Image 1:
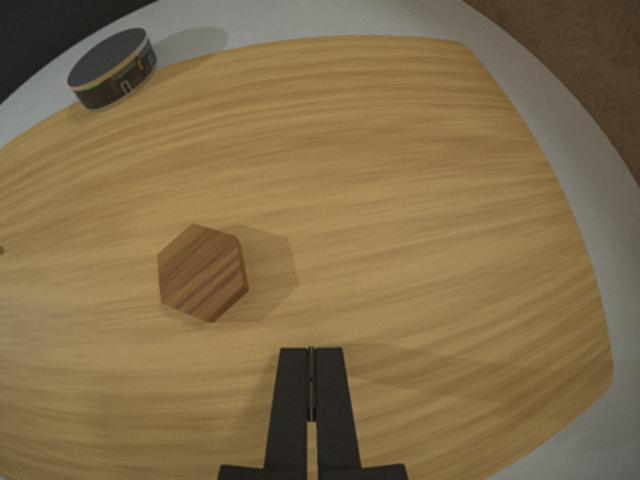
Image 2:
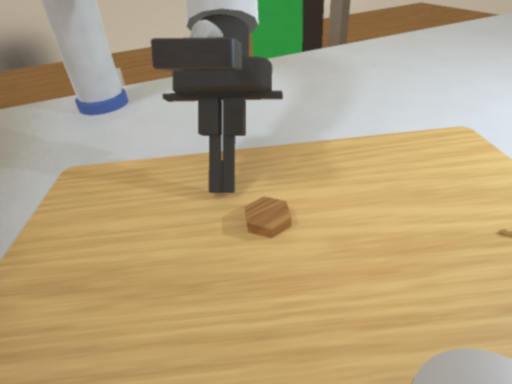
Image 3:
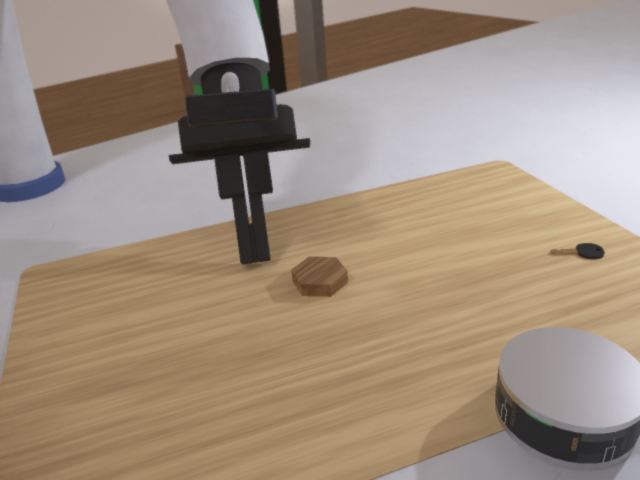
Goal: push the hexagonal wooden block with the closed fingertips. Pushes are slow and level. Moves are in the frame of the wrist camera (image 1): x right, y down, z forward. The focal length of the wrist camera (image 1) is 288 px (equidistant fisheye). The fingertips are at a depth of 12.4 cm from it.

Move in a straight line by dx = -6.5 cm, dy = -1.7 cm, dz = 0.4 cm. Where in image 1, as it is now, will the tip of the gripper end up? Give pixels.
(180, 311)

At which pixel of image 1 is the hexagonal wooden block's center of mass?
(201, 272)

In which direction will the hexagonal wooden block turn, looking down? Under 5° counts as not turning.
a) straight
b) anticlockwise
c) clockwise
c

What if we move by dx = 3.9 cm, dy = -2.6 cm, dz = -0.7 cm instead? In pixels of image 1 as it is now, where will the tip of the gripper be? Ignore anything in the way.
(403, 301)

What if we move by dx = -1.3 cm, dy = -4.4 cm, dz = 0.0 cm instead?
(281, 259)
